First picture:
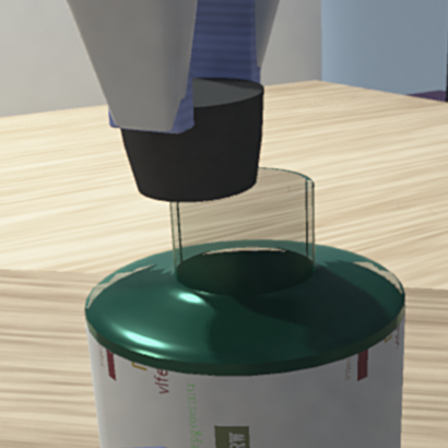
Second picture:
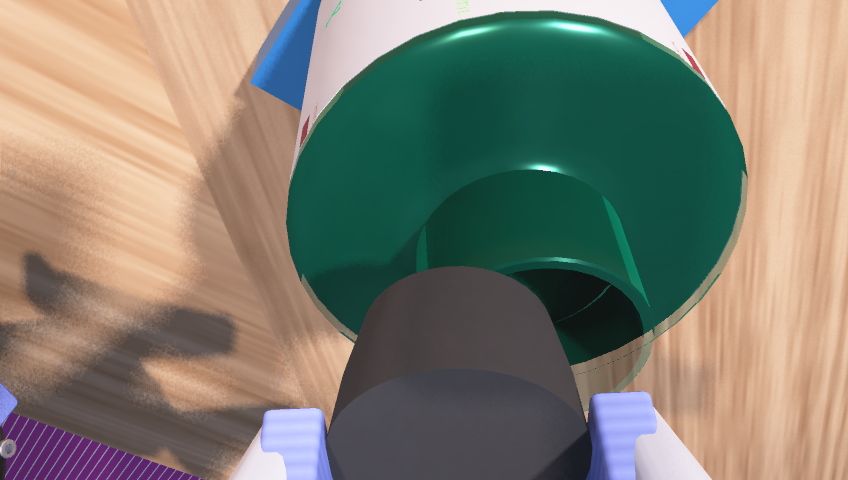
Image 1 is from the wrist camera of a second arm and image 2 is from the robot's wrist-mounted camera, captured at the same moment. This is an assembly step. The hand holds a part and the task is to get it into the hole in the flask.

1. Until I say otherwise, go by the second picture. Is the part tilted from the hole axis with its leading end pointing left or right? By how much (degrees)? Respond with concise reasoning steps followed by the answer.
Leading end at (457, 338)
20 mm back along its center line: (458, 447)
If it were straight, that would be at (466, 447)
The difference has a component of 8.0 px left
At about 7.57 px/mm, that's 8.0 / 7.57 = 1.1 mm
Its back end leans asin(1.1 / 20) = 3° that way, so its leading end points right
Final answer: Right, 3°
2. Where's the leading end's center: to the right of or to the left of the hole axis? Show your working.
Leading end at (457, 338), hole at (536, 349)
Gap along the axis ≈ 2.9 mm
Pushed straight in, it lands at (456, 324)
Its miss has a component of 76.7 px left
Scale that way ≈ 6.45 px/mm
Offset = 76.7 / 6.45 = 11.9 mm
Final answer: Left
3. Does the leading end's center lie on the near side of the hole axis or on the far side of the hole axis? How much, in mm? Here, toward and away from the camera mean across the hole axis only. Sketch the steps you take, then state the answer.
The second picture: leading end at (457, 338), hole at (536, 349)
The first picture: leading end at (197, 183), hole at (241, 183)
Let g be the gap along the axis, d the offset away from the second picture's camera, and s the offset to the right in the second picture
s ≈ -11.9 mm
In the second picture it looks -3.5 mm out along the axis: 0.73 g + 0.68 d + 0.04 s = -3.5
In the first picture it looks 0.5 mm out along the axis: 0.97 g - 0.07 d + 0.24 s = 0.5
Solving: g = 2.9 mm, d = -7.6 mm
Final answer: Near side, 7.6 mm
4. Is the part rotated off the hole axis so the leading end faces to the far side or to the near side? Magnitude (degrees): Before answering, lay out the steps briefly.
Leading end at (457, 338)
20 mm back along its center line: (458, 447)
If it were straight, that would be at (466, 447)
The difference has a component of 0.8 px to the near side
At about 4.76 px/mm, that's 0.8 / 4.76 = 0.2 mm
Its back end leans asin(0.2 / 20) = 1° that way, so its leading end points to the far side
Final answer: Far side, 1°
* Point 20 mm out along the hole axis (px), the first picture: (238, 104)
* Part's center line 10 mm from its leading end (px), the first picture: (193, 142)
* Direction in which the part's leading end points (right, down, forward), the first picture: [0.04, 0.91, 0.41]
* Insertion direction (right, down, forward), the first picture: [0.02, 0.93, 0.37]
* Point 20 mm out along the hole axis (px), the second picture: (555, 453)
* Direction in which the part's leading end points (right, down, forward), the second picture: [0.03, -0.62, 0.78]
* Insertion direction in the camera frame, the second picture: [-0.02, -0.62, 0.78]
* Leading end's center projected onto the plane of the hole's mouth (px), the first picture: (198, 195)
